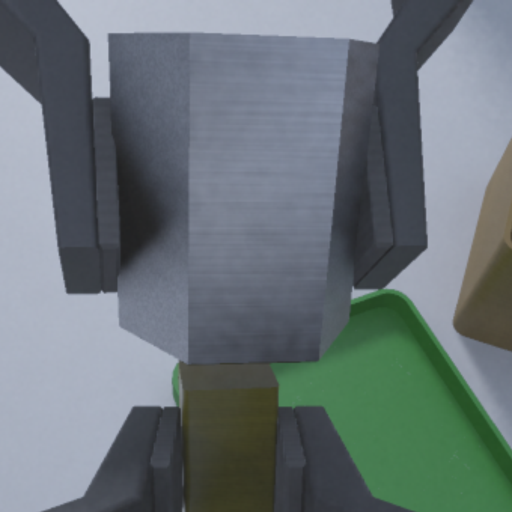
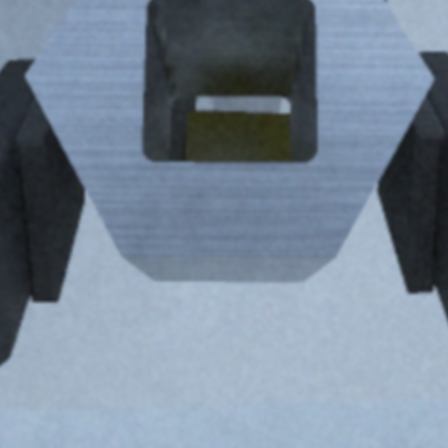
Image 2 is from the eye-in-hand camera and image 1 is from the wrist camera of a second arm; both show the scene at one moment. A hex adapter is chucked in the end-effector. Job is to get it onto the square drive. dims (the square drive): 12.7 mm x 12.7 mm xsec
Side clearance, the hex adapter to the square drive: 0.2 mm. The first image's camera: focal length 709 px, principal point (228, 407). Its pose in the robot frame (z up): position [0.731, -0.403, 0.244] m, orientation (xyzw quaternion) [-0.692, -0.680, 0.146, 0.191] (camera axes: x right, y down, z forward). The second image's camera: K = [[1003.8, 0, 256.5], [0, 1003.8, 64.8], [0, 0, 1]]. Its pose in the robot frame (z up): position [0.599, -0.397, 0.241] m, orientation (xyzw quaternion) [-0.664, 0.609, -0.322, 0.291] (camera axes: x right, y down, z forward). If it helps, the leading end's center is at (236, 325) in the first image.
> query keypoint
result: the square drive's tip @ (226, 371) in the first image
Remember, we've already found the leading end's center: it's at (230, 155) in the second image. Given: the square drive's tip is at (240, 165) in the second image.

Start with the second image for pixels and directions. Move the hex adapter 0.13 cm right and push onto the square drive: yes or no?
Yes. It's already straight, so go ahead.
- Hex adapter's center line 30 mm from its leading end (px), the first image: (245, 78)
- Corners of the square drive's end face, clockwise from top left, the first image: (177, 356), (264, 353), (280, 387), (182, 390)
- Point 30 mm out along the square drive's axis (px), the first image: (227, 137)
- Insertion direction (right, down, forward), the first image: [-0.01, 0.91, 0.41]
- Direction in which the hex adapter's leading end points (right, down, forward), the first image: [-0.03, 0.90, 0.44]
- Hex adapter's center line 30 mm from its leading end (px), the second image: (230, 89)
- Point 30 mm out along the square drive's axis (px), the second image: (250, 119)
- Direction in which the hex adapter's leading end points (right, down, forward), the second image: [-0.03, 0.26, 0.96]
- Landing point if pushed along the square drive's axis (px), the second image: (229, 163)
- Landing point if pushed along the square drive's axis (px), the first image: (235, 371)
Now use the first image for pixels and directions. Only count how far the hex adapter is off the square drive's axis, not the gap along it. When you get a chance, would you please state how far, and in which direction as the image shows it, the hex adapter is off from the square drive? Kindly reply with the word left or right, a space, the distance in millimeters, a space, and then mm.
right 1.3 mm
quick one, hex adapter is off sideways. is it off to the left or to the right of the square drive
to the right
